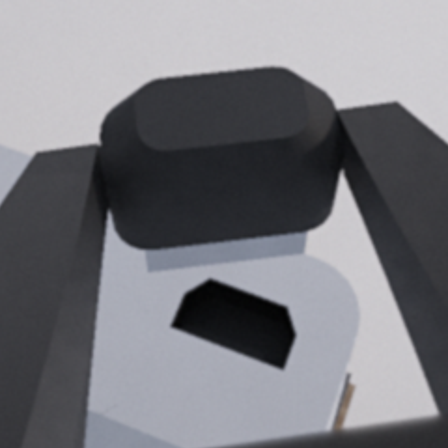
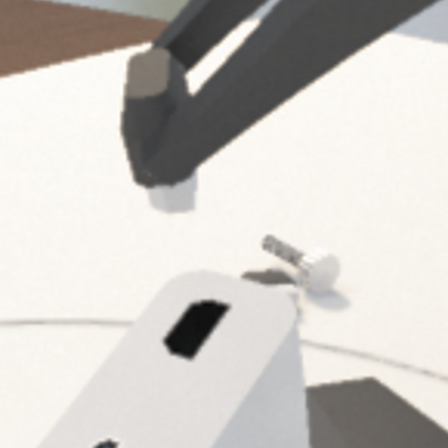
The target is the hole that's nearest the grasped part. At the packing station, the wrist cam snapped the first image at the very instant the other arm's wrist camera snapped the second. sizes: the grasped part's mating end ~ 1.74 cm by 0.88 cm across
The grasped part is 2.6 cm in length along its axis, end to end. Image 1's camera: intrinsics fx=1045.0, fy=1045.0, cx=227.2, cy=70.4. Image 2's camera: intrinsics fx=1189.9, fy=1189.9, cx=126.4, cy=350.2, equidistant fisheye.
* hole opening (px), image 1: (237, 319)
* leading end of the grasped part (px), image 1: (221, 227)
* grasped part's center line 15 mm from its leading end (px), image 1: (221, 164)
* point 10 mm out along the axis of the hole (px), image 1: (236, 296)
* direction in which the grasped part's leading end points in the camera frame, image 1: [0.00, 0.55, 0.84]
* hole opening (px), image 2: (194, 327)
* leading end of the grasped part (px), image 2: (174, 186)
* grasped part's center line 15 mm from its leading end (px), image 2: (159, 122)
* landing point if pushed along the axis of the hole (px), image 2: (205, 331)
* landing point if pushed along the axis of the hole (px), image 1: (228, 338)

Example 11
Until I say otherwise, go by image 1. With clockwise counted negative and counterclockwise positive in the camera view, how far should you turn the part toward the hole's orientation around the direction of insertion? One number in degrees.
-29°

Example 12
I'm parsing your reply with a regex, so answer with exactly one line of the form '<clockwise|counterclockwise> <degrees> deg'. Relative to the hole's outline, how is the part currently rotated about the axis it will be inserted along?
counterclockwise 29 deg

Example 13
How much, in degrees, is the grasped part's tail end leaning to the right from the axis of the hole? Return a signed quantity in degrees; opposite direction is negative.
1

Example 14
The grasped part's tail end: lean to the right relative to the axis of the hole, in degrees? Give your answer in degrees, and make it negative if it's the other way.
1

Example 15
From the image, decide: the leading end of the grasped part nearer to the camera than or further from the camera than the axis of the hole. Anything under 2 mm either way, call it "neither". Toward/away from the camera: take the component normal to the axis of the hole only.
nearer

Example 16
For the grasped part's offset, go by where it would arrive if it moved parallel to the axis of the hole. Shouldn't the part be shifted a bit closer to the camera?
No

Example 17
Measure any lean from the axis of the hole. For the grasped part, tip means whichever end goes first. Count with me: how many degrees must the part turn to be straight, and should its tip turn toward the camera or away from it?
2 degrees, away from the camera.

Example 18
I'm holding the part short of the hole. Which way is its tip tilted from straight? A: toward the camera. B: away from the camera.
A
